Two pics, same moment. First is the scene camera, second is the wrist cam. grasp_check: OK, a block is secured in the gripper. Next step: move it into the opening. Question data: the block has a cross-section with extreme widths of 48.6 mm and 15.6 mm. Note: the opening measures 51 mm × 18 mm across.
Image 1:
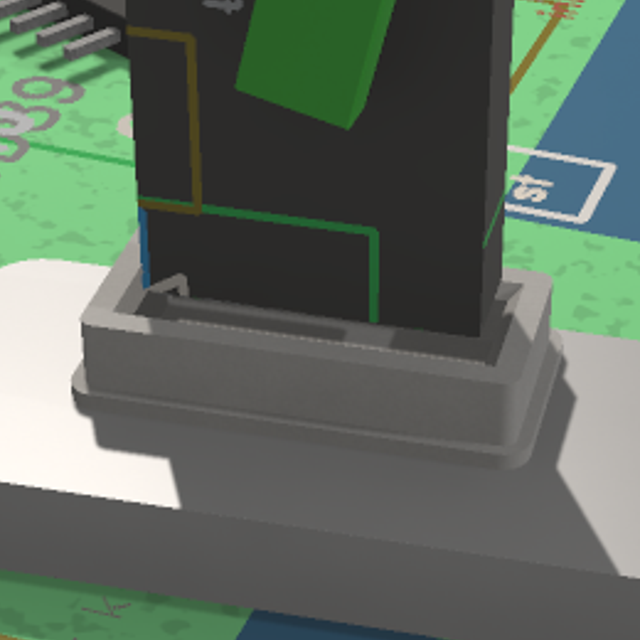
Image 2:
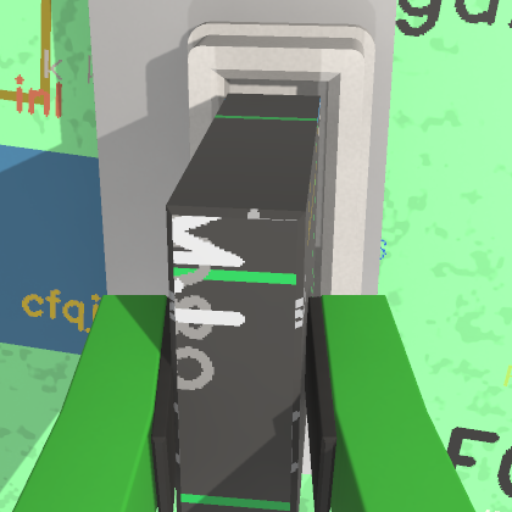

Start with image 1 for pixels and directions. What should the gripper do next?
It's lined up and straight, so push it straight in.
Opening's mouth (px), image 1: [321, 297]
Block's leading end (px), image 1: [324, 289]
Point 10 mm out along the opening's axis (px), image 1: [321, 238]
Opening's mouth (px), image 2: [272, 221]
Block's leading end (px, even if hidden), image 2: [272, 226]
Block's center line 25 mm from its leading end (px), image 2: [258, 290]
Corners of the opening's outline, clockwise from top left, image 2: [222, 80], [328, 83], [318, 347], [224, 341]
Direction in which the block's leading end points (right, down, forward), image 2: [0.12, -0.36, 0.93]
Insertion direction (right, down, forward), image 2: [0.12, -0.36, 0.93]
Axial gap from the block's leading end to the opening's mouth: 1.5 mm
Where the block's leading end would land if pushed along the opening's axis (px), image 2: [273, 222]
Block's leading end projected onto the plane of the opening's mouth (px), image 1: [324, 298]
